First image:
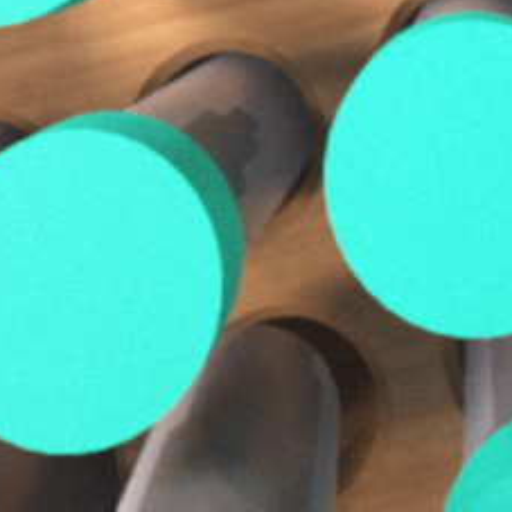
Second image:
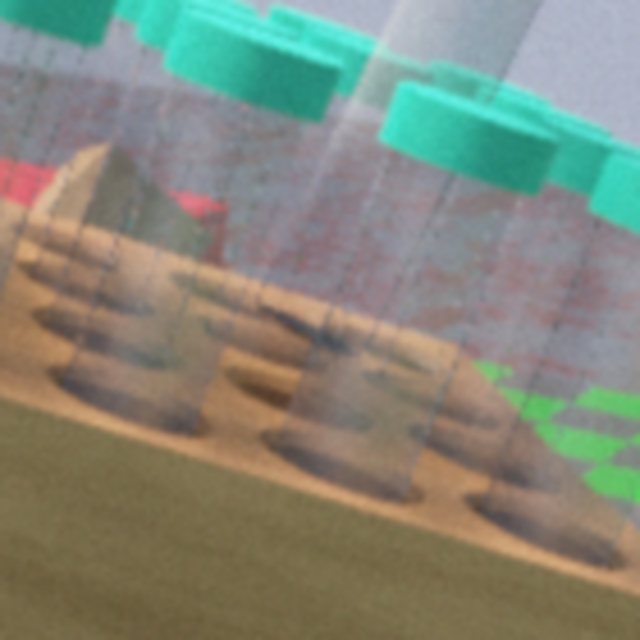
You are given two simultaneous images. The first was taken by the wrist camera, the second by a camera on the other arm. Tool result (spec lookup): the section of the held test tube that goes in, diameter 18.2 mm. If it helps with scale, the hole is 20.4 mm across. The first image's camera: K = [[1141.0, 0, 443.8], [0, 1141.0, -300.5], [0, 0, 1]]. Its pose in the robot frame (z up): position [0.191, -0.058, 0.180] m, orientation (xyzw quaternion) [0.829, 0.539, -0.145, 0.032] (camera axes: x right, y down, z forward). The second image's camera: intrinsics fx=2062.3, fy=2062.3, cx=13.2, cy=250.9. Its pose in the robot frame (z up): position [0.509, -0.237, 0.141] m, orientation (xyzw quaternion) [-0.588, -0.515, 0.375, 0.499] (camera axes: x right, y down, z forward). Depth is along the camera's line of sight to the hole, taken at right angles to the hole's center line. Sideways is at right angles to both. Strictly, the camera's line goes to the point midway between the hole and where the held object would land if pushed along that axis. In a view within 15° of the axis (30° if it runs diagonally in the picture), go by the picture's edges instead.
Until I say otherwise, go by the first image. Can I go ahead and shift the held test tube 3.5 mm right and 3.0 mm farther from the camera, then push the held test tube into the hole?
No. Swing the held test tube's tail end 5° left and 2° farther from the camera, pivoting on its tip. Then make that move, and guide it straight in.
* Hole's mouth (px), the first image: [286, 419]
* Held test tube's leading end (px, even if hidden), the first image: [252, 415]
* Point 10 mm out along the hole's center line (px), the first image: [270, 462]
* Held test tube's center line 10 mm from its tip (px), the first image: [241, 461]
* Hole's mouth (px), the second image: [296, 399]
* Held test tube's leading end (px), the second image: [307, 330]
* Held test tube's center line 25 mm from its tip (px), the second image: [381, 180]
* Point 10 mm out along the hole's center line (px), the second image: [320, 337]
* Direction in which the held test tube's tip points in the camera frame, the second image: [-0.41, 0.89, 0.20]
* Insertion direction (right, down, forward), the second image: [-0.32, 0.93, 0.19]
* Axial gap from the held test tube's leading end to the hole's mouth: 9.5 mm
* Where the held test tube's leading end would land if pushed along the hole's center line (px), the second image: [285, 388]
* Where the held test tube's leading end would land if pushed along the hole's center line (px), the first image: [269, 378]

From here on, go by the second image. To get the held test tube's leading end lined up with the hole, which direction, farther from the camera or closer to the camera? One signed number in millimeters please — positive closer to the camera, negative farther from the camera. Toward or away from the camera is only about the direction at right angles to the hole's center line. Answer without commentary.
4.1

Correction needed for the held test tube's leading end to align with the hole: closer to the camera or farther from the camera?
Closer
